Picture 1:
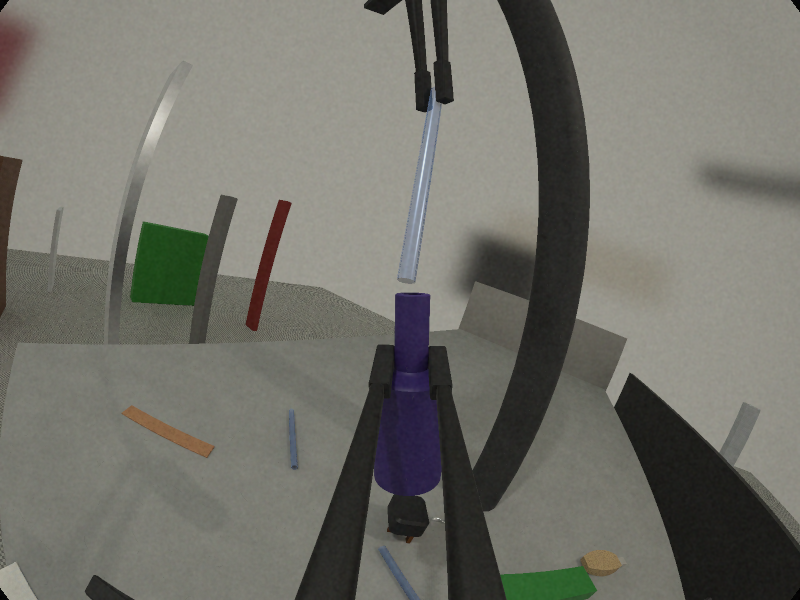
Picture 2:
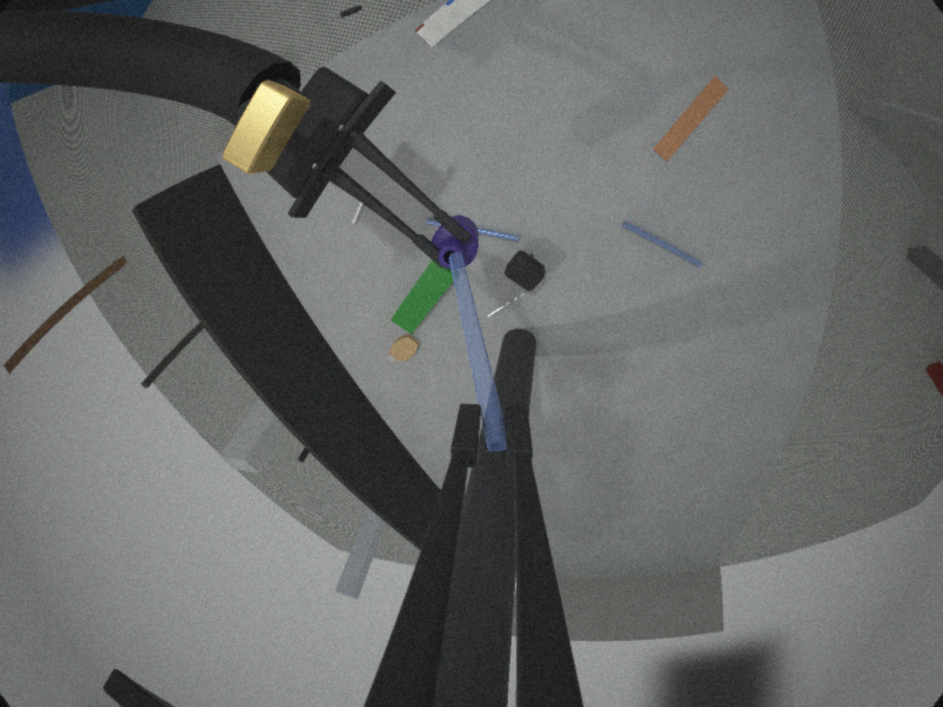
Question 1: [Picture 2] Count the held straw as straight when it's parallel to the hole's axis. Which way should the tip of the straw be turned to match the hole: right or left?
Right
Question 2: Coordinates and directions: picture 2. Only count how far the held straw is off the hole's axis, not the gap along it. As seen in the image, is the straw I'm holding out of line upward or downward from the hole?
upward
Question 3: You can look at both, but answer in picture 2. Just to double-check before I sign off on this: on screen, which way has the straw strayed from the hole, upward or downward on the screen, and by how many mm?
Upward, 1 mm
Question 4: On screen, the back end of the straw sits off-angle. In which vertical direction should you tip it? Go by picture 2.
Up
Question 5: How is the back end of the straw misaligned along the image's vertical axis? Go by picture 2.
Tilted down
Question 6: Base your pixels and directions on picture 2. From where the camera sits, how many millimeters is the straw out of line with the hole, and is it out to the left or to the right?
3 mm, to the right
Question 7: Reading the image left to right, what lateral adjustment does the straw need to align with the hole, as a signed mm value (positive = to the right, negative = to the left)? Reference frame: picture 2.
-3 mm
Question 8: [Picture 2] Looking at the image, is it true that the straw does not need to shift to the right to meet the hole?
Yes
